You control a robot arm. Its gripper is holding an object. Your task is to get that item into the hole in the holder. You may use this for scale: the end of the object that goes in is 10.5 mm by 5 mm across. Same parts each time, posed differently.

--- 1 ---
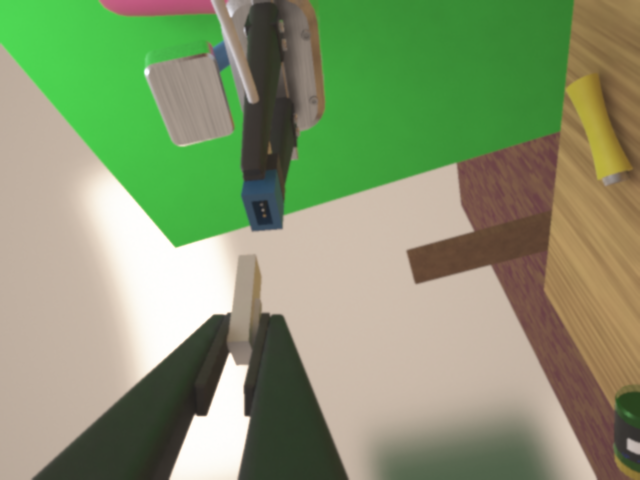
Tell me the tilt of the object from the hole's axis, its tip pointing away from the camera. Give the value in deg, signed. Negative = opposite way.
0

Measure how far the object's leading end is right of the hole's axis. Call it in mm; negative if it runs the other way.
-2

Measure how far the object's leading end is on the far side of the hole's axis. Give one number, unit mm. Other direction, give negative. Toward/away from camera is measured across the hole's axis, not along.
0

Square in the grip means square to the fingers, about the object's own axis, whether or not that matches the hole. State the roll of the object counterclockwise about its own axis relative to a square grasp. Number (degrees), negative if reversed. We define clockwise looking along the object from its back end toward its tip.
6
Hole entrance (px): (262, 213)
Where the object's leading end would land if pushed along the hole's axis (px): (257, 211)
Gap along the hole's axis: 24 mm

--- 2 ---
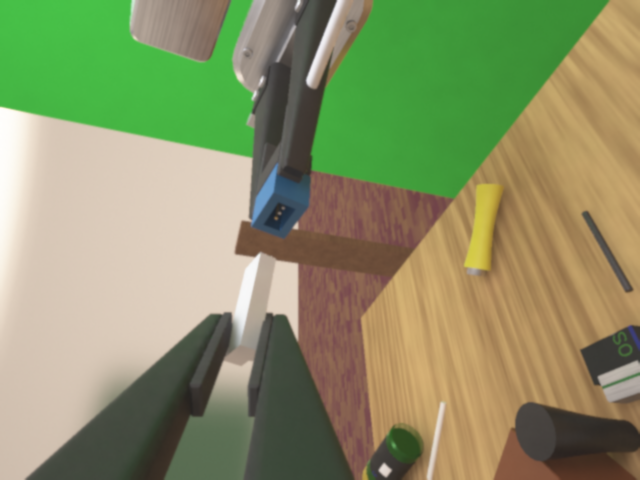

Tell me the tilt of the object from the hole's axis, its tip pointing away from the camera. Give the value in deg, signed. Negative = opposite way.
-1

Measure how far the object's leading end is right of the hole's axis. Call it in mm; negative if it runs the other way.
-3

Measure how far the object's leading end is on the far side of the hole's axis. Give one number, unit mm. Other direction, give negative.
10

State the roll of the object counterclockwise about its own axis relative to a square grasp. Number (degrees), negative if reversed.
-29
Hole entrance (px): (279, 217)
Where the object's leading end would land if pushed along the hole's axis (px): (264, 238)
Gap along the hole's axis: 10 mm
